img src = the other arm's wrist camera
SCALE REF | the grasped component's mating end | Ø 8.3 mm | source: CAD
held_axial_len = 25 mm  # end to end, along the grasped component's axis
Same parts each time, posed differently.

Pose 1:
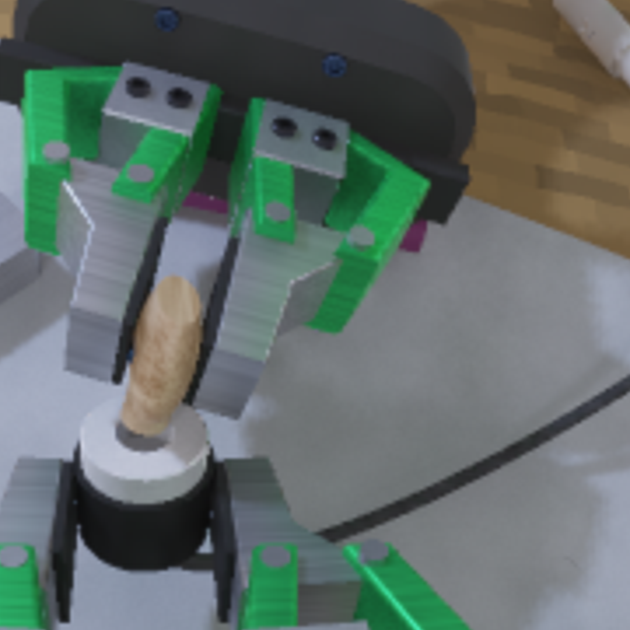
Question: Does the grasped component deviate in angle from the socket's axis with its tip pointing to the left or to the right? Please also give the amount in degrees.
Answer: left, 11.6°
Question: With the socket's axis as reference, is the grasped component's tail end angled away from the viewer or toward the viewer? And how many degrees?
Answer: toward, 0.3°
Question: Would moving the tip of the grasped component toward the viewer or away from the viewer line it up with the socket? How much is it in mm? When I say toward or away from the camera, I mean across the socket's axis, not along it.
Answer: toward, 0.4 mm
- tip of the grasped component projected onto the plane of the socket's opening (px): [144, 430]

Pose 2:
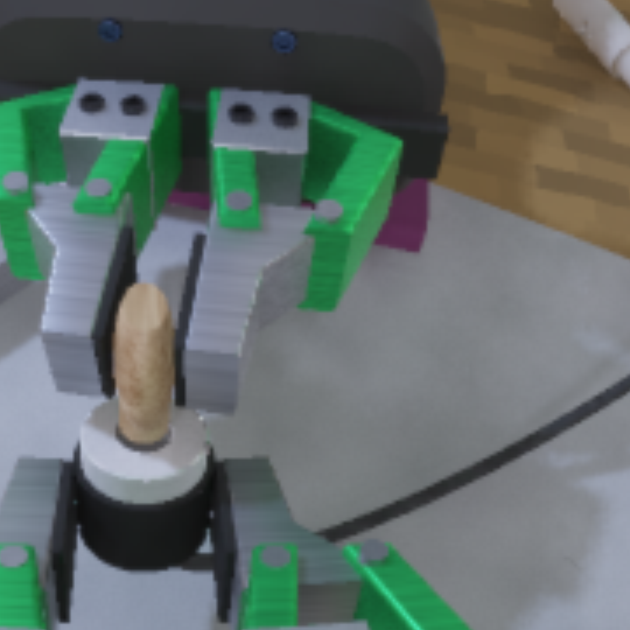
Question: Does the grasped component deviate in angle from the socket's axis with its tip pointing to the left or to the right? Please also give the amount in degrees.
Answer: 0.0°
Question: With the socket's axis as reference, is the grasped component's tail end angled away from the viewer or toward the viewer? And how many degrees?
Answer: 0.0°
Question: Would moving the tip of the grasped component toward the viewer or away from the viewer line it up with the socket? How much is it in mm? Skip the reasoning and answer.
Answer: 0.0 mm
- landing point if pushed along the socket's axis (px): [144, 432]

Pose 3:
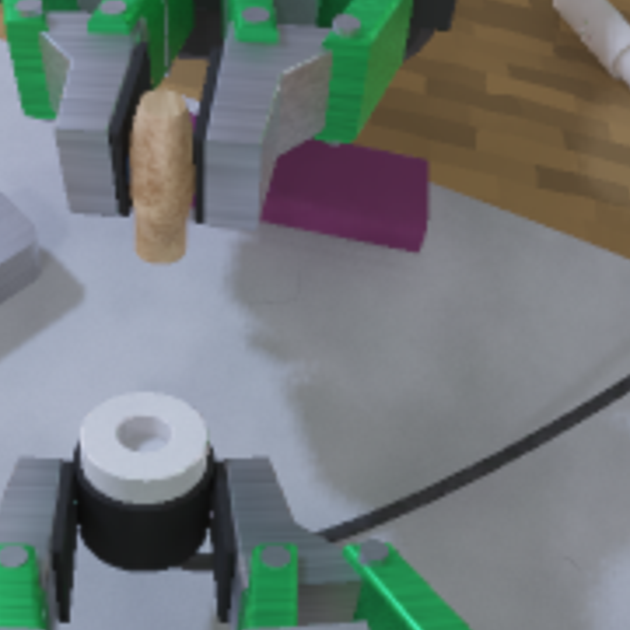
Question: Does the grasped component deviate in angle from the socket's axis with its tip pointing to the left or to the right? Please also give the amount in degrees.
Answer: left, 0.2°
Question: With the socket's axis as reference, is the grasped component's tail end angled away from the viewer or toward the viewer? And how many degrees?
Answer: away, 0.7°
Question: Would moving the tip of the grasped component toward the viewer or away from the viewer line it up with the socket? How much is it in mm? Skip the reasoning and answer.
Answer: toward, 10.7 mm
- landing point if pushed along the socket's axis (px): [157, 392]

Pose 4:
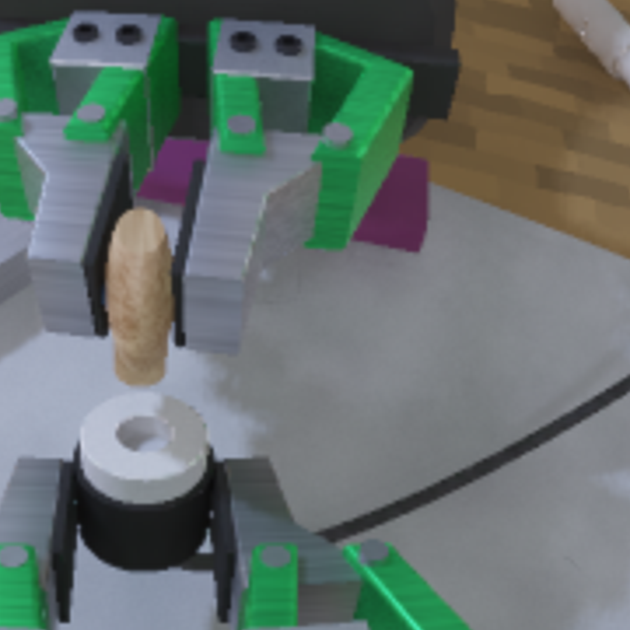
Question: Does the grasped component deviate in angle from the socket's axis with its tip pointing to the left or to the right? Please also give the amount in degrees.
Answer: 0.0°
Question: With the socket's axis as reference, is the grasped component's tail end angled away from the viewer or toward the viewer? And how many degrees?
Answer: 0.0°
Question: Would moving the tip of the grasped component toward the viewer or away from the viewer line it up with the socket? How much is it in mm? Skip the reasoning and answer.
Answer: away, 2.4 mm
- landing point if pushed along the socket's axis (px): [140, 442]

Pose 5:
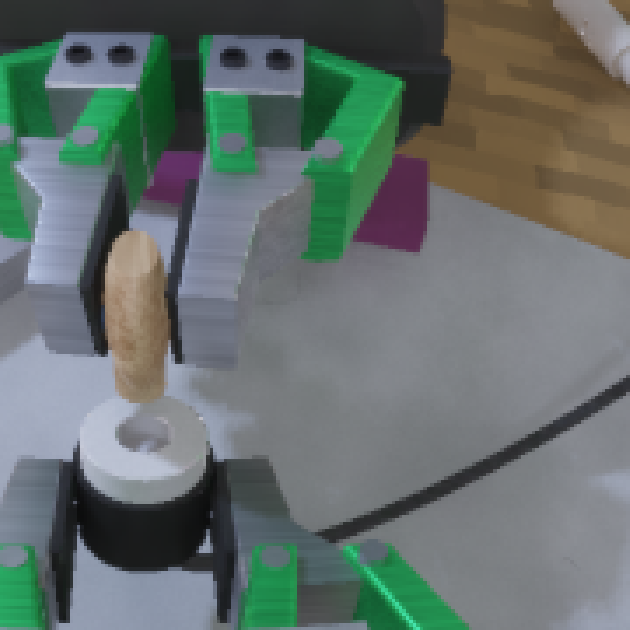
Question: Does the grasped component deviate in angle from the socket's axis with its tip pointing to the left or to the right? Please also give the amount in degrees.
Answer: right, 2.1°
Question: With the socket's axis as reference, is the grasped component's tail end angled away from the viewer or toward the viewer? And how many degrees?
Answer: toward, 0.3°
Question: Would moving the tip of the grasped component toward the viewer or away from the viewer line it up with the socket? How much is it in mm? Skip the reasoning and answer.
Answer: away, 1.6 mm
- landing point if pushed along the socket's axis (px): [141, 438]

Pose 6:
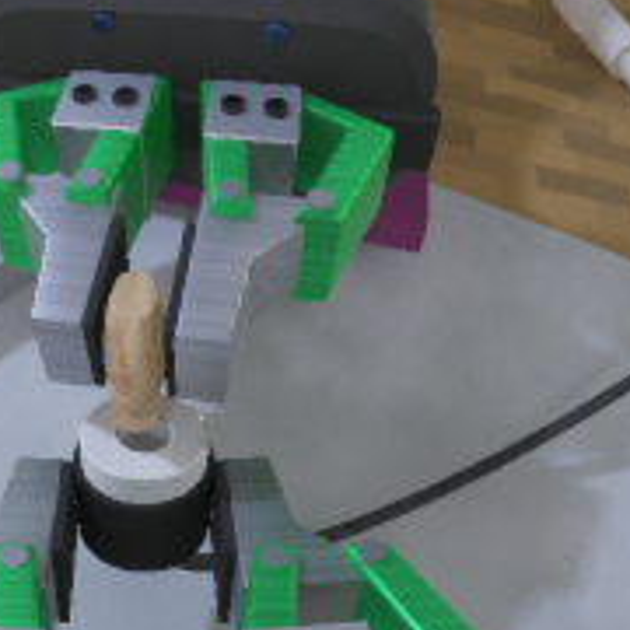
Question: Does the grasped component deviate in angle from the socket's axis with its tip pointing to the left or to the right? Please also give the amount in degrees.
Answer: 0.0°
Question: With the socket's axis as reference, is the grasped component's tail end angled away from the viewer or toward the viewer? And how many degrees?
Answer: 0.0°
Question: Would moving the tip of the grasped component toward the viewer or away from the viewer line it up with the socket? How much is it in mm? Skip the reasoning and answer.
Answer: toward, 1.2 mm
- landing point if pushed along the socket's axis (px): [135, 427]

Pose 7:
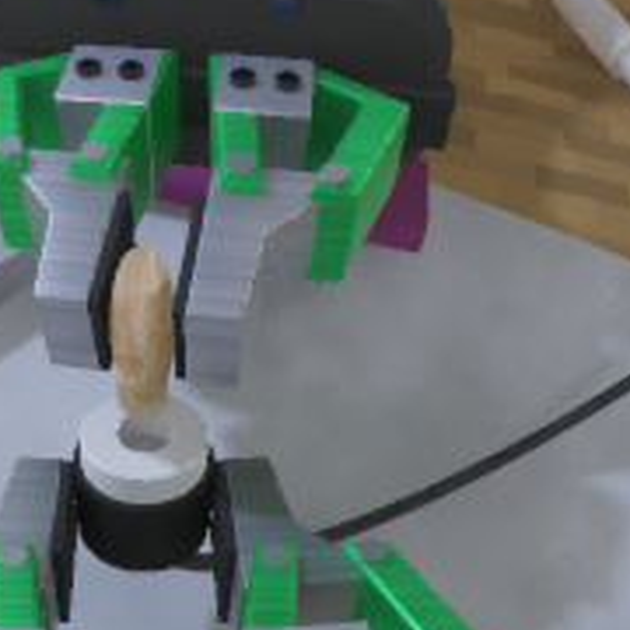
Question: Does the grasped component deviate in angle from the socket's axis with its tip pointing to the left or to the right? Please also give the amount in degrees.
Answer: 0.0°
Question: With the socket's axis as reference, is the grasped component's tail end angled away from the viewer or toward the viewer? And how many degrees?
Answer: 0.0°
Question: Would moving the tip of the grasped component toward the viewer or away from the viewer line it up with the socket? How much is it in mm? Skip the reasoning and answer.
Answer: away, 2.0 mm
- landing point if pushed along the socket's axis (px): [142, 440]

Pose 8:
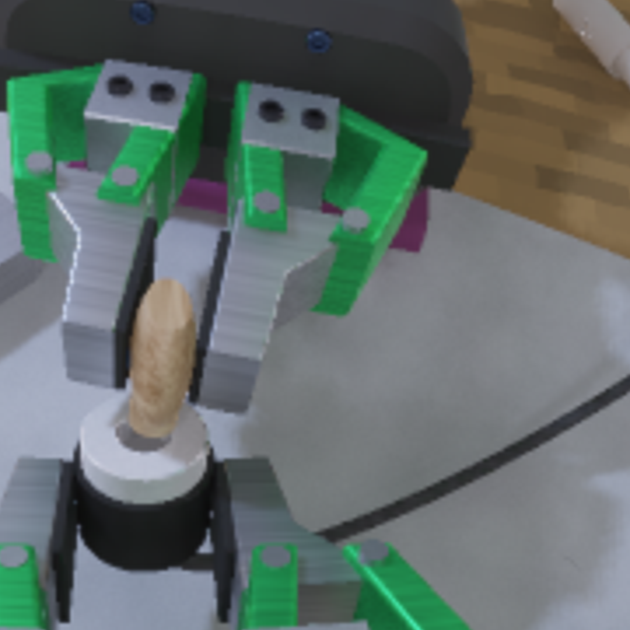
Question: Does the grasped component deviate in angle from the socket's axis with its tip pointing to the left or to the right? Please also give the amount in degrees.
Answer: left, 5.2°
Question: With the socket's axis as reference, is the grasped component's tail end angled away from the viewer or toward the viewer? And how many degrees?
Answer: toward, 2.7°
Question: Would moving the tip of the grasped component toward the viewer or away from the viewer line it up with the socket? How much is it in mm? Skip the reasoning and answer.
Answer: toward, 0.2 mm
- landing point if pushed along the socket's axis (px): [152, 431]
